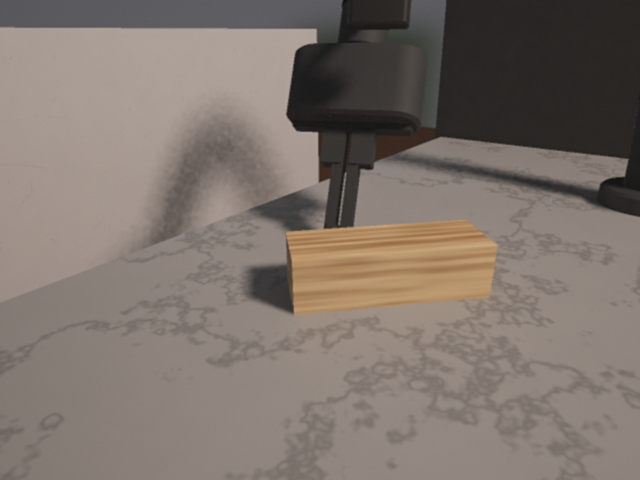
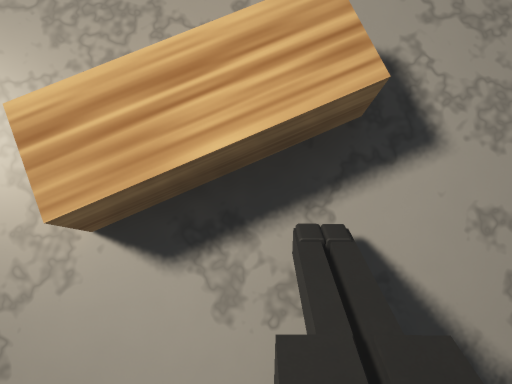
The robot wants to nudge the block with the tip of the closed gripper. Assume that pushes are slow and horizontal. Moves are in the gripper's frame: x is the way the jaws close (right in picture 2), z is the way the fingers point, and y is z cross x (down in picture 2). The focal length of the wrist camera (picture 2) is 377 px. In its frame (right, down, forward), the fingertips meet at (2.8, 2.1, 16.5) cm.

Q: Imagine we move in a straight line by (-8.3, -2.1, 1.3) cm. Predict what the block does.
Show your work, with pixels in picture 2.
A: The push goes from (319, 239) to (132, 182).
In picture 2, it goes mostly left.
The center of mass is at (205, 110). Projected to the push's height, it's at (208, 120).
The push's line passes below the center of mass.
Pushing left, below the center of mass, turns it clockwise.
Answer: It slides, and turns clockwise by about 15° (seen from above).
